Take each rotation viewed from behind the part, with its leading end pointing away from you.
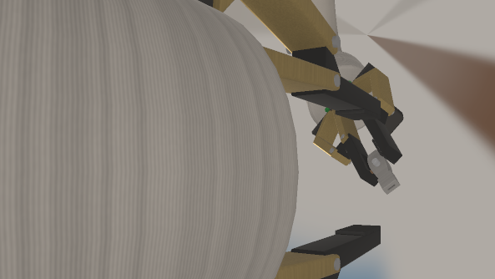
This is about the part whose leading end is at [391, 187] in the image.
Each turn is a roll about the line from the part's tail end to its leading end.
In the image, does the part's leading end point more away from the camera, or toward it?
Toward
